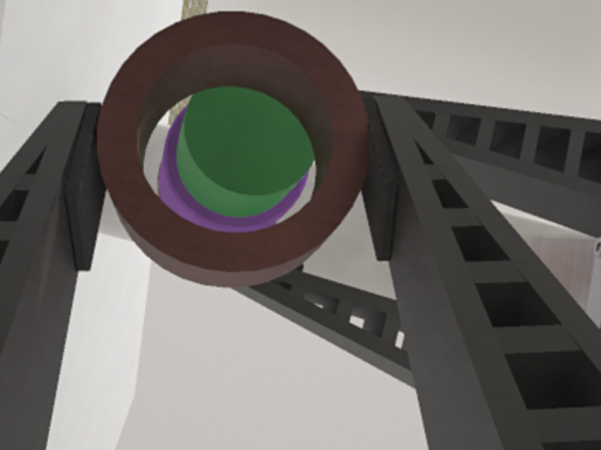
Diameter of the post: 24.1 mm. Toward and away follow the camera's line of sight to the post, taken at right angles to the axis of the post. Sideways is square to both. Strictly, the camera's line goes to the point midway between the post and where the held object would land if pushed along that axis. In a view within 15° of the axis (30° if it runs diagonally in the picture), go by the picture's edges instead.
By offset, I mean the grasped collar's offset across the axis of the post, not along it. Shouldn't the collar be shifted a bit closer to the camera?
No

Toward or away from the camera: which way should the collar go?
Away from the camera
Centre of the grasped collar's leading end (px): (230, 167)
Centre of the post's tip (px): (254, 127)
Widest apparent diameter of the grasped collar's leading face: 238 px
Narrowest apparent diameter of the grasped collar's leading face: 229 px
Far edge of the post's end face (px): (284, 70)
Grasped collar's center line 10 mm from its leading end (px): (233, 149)
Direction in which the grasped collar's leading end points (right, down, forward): [-0.12, 0.32, 0.94]
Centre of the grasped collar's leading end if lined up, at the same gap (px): (266, 104)
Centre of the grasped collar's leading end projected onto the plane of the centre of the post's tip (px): (221, 184)
